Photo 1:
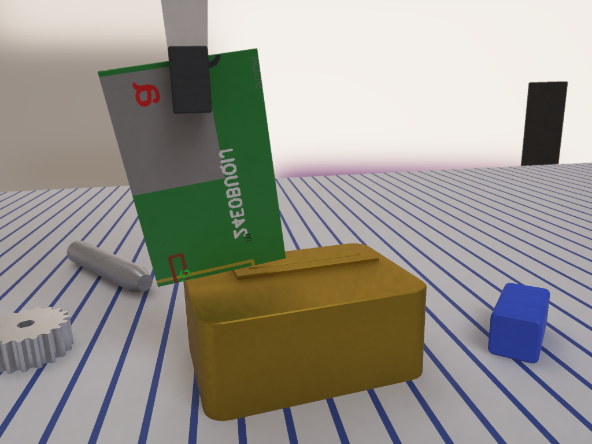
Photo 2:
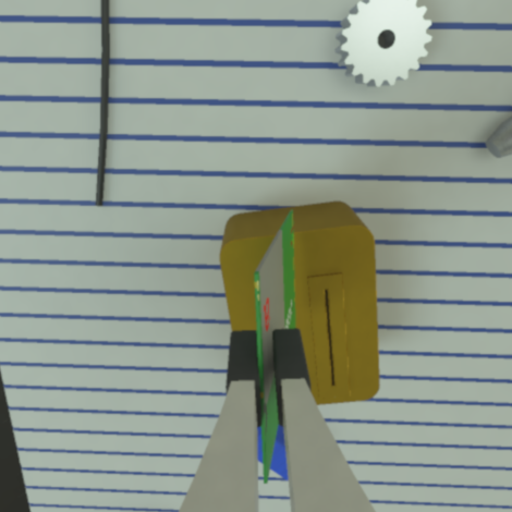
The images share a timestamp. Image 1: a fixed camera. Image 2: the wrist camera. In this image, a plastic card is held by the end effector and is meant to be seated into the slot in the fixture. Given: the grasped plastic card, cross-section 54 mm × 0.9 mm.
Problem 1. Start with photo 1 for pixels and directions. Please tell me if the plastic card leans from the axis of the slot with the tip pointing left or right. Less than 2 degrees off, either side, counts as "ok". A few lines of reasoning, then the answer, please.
Tip at [223, 272]
50 mm back along its center line: [200, 159]
If it were straight, that would be at [215, 152]
The difference has a component of 12.8 px left
At about 2.64 px/mm, that's 12.8 / 2.64 = 4.8 mm
Its back end leans asin(4.8 / 50) = 6° that way, so its tip points right
Answer: Right

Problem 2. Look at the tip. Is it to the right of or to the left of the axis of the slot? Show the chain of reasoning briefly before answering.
Tip at [223, 272], slot at [306, 261]
Gap along the axis ≈ 5.2 mm
Pushed straight in, it lands at [224, 283]
Its miss has a component of 82.6 px left
Scale that way ≈ 2.24 px/mm
Offset = 82.6 / 2.24 = 36.9 mm
Answer: Left

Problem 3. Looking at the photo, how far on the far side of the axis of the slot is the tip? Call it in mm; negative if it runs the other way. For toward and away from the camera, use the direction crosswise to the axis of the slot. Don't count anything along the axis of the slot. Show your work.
Photo 1: tip at [223, 272], slot at [306, 261]
Photo 2: tip at [293, 270], slot at [330, 340]
Let g be the gap along the axis, d the offset away from photo 1's camera, and s the offset to the right in photo 1
s ≈ -36.8 mm
In photo 1 it looks -4.0 mm out along the axis: 0.94 g + 0.33 d + 0.03 s = -4.0
In photo 2 it looks -6.2 mm across the axis (right is positive): 0.91 d - 0.41 s = -6.2
Solving: g = 5.1 mm, d = -23.4 mm
Answer: -23.4

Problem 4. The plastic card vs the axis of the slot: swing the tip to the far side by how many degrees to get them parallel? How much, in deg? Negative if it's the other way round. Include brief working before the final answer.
If it were straight, the plastic card would be seen about 70° from end-on
It's seen about 59° from end-on
Its back end leans 70 - 59 = 11° to the near side, so its tip points to the far side
Answer: -11

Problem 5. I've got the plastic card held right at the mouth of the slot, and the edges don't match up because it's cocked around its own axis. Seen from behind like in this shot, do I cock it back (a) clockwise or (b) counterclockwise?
b

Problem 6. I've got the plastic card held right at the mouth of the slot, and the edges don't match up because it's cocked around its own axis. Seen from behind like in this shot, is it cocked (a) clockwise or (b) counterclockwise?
a
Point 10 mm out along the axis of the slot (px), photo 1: [305, 240]
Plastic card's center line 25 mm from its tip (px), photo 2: [287, 291]
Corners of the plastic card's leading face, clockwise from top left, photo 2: [291, 212], [293, 212], [295, 325], [293, 325]
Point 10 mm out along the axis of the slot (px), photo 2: [334, 353]
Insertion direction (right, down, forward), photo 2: [0.03, -0.33, 0.94]
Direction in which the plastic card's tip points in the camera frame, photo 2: [0.22, -0.21, 0.95]
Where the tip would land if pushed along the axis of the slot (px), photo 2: [292, 265]
